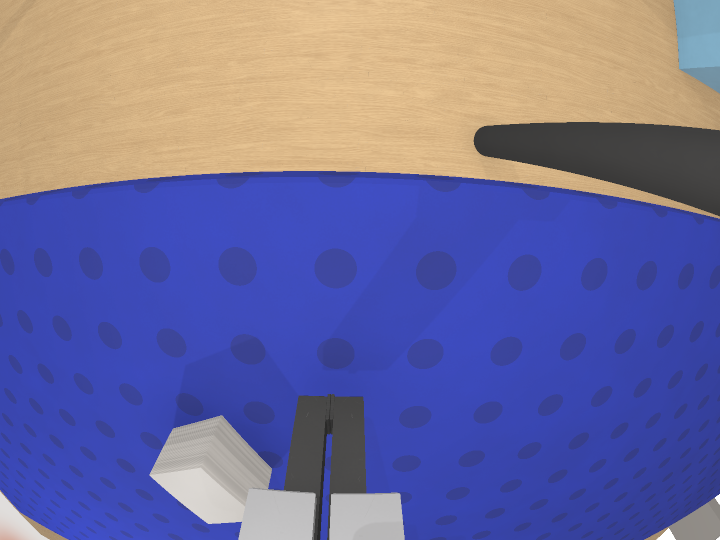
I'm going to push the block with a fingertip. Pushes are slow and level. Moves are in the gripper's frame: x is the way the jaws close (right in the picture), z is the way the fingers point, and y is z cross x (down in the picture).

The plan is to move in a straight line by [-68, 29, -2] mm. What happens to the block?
It slides, and turns counterclockwise by about 35° (seen from above).
